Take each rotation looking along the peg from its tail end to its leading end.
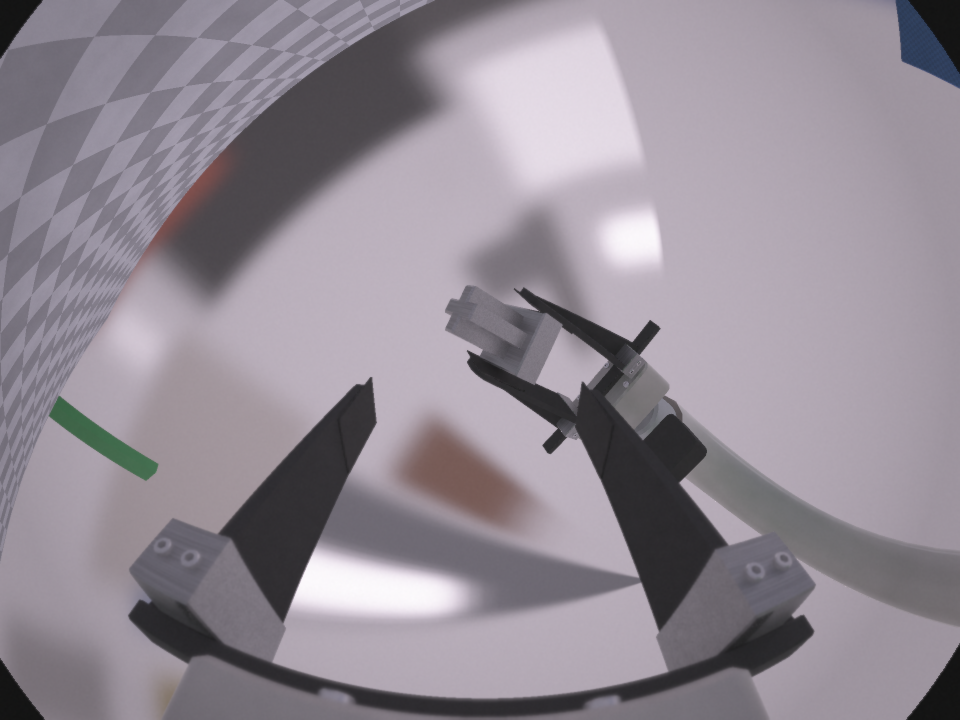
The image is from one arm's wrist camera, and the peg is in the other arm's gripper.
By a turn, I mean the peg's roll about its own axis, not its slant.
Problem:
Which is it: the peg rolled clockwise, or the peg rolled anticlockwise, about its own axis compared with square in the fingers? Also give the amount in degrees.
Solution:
20° clockwise
